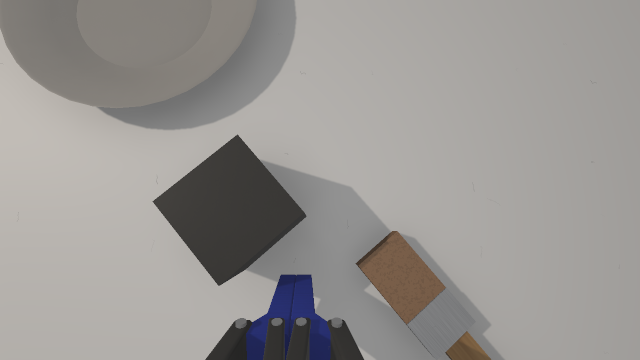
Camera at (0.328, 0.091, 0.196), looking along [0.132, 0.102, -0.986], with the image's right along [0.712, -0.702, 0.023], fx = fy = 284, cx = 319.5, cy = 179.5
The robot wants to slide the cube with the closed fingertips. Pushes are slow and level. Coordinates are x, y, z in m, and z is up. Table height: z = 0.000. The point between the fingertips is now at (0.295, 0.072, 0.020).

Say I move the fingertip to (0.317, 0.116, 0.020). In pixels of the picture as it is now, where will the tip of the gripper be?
(273, 211)

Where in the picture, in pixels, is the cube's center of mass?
(241, 210)

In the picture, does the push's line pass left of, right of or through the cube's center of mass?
Right of it

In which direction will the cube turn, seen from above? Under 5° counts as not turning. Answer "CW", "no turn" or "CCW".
CCW
